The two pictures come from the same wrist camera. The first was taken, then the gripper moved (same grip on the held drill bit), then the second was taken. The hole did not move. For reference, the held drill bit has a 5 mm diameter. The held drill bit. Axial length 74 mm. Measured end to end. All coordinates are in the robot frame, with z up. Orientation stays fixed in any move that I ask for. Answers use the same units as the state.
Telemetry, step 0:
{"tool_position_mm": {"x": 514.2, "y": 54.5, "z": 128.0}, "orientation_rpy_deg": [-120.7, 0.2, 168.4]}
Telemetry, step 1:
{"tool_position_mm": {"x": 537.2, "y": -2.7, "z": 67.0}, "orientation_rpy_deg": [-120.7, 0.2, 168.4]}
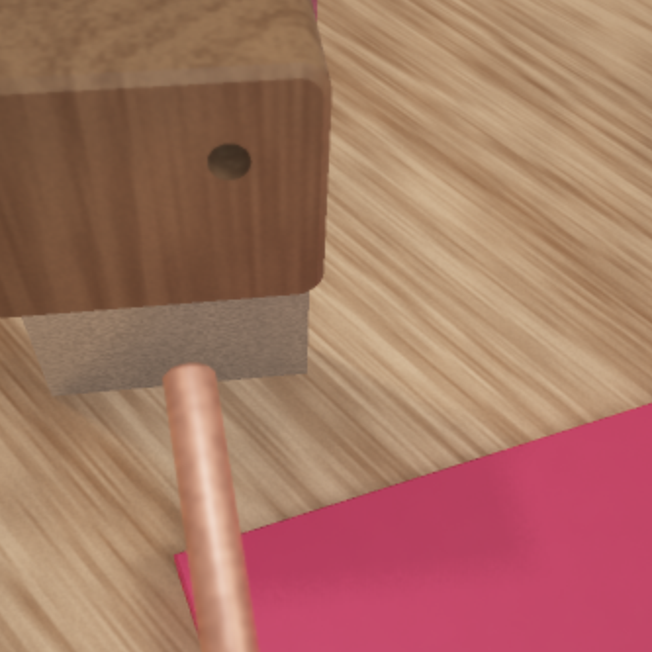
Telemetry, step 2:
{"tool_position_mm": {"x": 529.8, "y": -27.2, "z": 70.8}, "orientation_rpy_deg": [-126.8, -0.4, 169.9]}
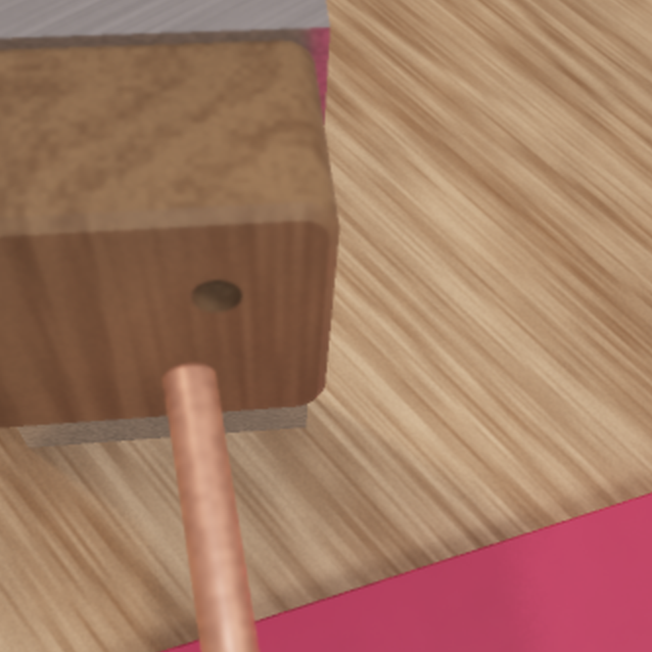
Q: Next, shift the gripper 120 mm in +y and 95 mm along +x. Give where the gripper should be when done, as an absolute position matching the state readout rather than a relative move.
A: {"x": 624.8, "y": 92.8, "z": 70.8}
